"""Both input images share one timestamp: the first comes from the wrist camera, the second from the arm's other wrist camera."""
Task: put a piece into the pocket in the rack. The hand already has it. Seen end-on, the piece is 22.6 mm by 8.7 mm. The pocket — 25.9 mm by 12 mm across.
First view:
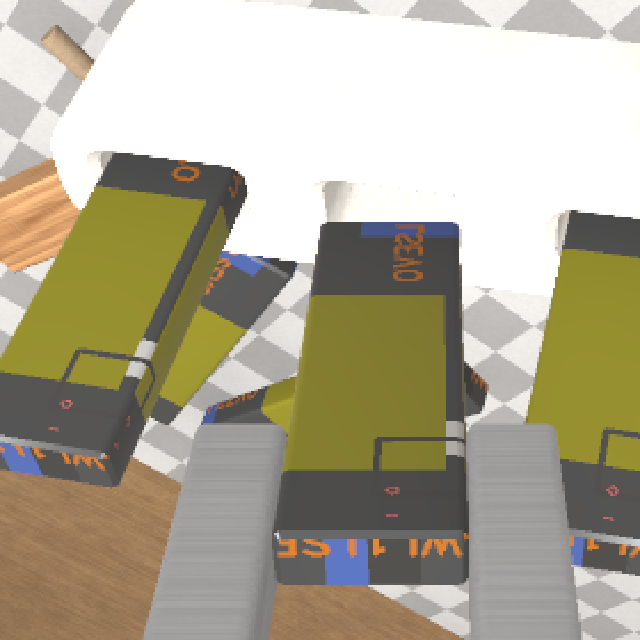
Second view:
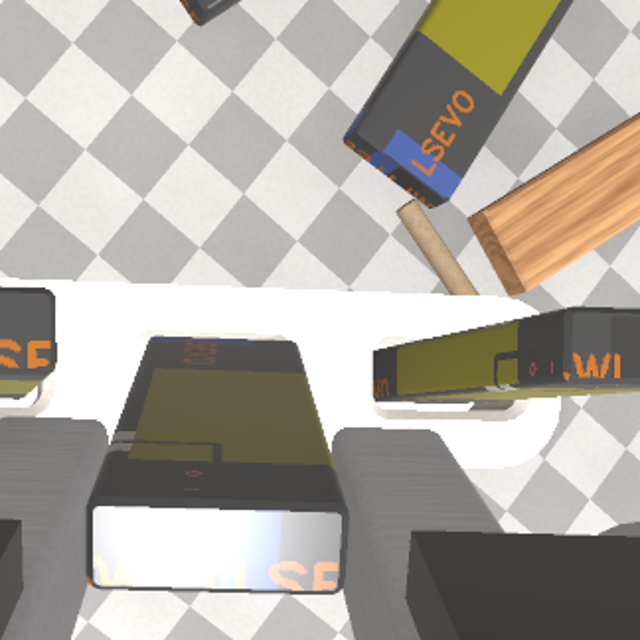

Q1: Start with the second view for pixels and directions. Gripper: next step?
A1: Swing the piece's tail end 12.2° right and 15.9° up in the image, pivoting on its leading end. Then push it straight in.
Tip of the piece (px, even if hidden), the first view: (390, 243)
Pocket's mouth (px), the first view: (397, 221)
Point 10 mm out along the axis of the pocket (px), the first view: (382, 265)
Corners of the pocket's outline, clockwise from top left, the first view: (318, 185), (473, 205), (474, 257), (325, 237)
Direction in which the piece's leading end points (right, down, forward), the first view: [-0.01, -0.59, 0.81]
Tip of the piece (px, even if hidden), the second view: (222, 365)
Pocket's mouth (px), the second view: (216, 369)
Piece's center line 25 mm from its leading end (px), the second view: (221, 406)
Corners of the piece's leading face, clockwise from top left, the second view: (152, 339), (293, 344), (291, 391), (151, 387)
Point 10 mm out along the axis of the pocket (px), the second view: (230, 365)
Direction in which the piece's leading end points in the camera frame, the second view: [-0.04, -0.30, 0.95]
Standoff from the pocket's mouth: 5 mm
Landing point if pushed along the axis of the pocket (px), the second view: (216, 367)
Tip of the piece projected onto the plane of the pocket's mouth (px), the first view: (397, 223)
